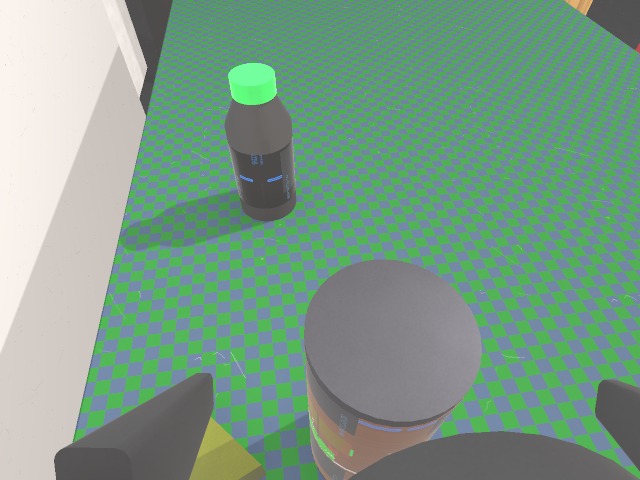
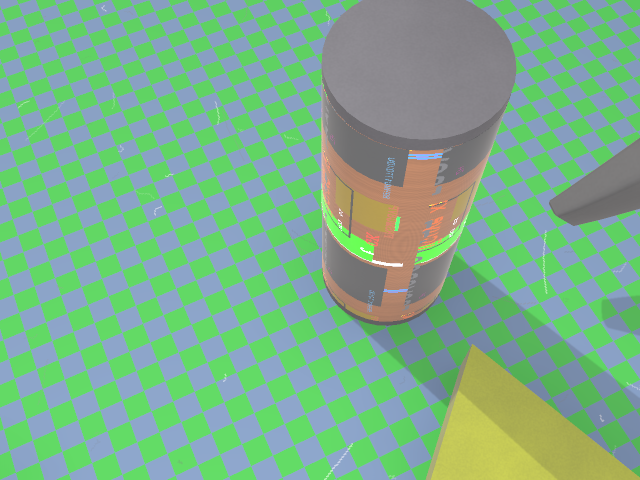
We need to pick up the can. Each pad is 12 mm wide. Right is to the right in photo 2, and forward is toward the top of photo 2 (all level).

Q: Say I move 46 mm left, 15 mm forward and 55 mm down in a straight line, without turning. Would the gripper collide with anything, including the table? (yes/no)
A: yes
